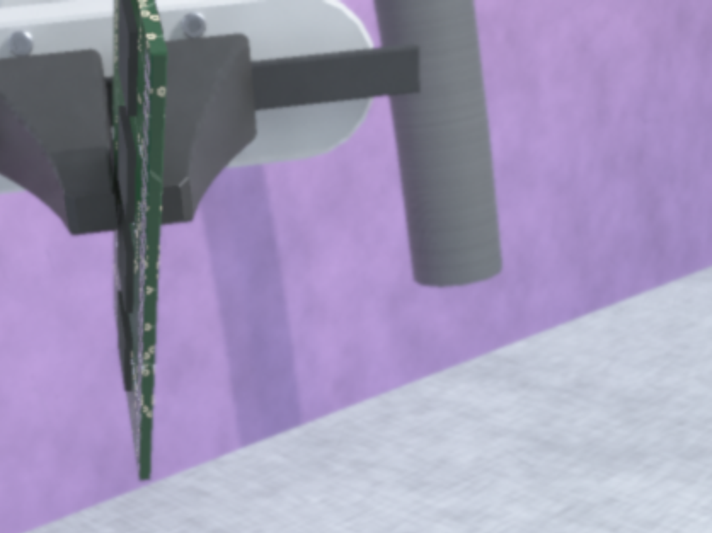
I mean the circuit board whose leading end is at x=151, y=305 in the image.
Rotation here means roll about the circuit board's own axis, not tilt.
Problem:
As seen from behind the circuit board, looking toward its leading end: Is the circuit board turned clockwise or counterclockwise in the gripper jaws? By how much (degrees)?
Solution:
7° counterclockwise
